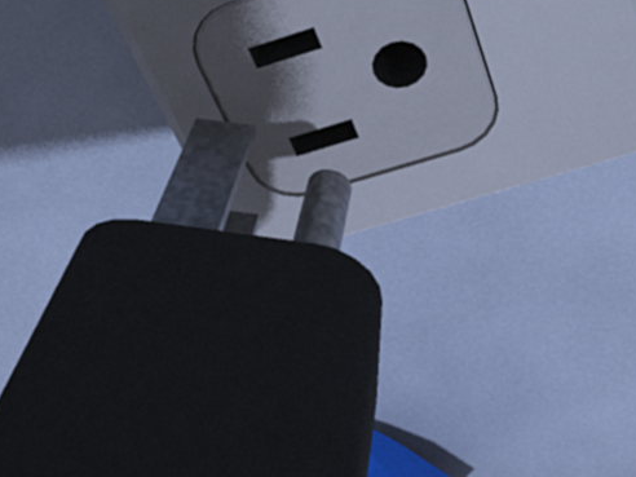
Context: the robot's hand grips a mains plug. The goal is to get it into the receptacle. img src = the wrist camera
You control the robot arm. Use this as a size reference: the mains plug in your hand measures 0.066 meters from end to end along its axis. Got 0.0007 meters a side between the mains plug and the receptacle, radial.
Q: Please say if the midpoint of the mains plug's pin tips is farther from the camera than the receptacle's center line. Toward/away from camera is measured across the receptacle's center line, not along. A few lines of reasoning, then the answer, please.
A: Tip at (276, 176), receptacle at (348, 80)
Gap along the axis ≈ 7.0 mm
Pushed straight in, it lands at (276, 136)
Its miss has a component of 53.1 px farther from the camera
Scale that way ≈ 7.4 px/mm
Offset = 53.1 / 7.4 = 7.2 mm
=> Yes
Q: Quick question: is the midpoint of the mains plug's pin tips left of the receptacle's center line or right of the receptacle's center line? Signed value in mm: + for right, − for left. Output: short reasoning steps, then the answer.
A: Tip at (276, 176), receptacle at (348, 80)
Gap along the axis ≈ 7.0 mm
Pushed straight in, it lands at (276, 136)
Its miss has a component of 74.3 px left
Scale that way ≈ 8.93 px/mm
Offset = 74.3 / 8.93 = 8.3 mm
=> -8.3
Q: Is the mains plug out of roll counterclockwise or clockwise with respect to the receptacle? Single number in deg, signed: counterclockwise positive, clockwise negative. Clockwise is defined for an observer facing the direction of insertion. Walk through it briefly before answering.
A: Across its tip, its midline runs from (202, 167) to (352, 185)
Matched to the receptacle, that would run from (207, 186) to (347, 165)
So it's rolled about 20° clockwise
=> -20
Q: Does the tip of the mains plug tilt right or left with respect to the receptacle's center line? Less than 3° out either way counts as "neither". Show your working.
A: Tip at (276, 176)
30 mm back along its center line: (198, 436)
If it were straight, that would be at (271, 424)
The difference has a component of 75.9 px left
At about 12.72 px/mm, that's 75.9 / 12.72 = 6.0 mm
Its tail end leans asin(6.0 / 30) = 12° that way, so its tip points right
=> Right
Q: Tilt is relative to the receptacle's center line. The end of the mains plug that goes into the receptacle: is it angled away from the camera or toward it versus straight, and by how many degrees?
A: Toward the camera, 4°
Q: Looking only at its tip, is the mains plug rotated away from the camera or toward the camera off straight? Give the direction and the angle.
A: Toward the camera, 4°
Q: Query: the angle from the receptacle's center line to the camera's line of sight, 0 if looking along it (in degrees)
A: 33°
